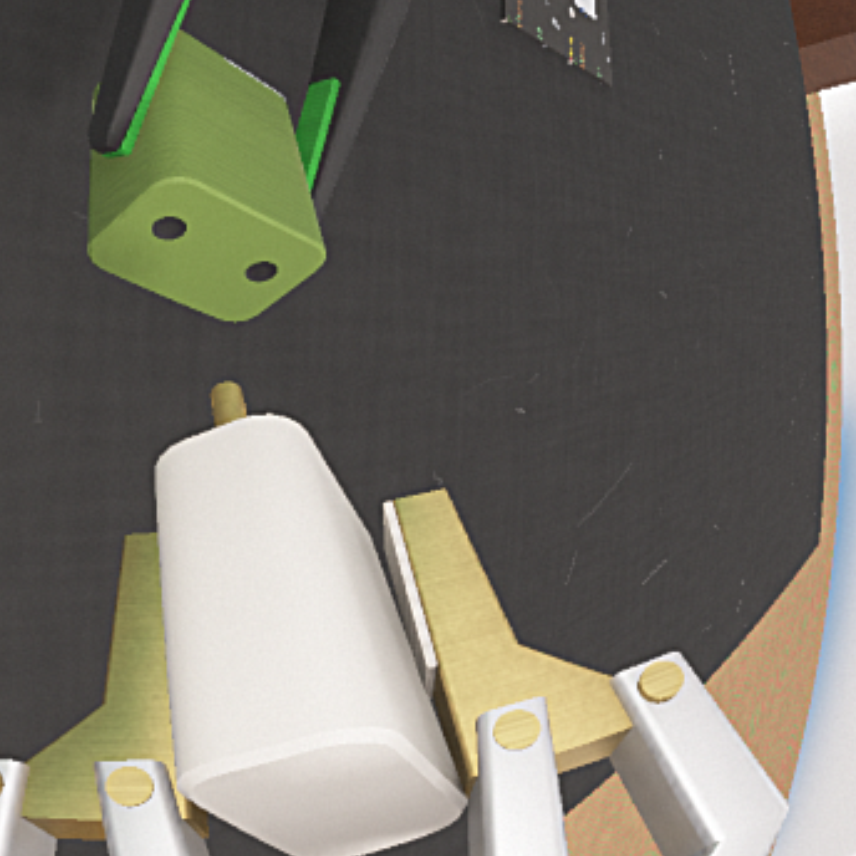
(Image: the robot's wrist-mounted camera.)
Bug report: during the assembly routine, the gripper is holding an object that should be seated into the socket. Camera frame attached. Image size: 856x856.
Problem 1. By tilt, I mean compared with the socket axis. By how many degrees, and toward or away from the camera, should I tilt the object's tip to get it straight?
21 degrees, toward the camera.

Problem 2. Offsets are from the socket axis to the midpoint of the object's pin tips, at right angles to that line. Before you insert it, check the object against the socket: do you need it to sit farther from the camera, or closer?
Closer

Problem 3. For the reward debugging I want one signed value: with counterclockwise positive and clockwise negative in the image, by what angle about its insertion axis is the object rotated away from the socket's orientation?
-27°

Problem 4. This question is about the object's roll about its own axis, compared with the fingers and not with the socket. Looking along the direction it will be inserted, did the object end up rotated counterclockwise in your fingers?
Yes

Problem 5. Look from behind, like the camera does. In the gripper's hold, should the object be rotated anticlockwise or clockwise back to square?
It should be rotated clockwise by 16 degrees.

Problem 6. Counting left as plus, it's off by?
-1 mm

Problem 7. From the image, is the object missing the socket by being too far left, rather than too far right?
No

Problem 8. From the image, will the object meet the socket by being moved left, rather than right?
Yes
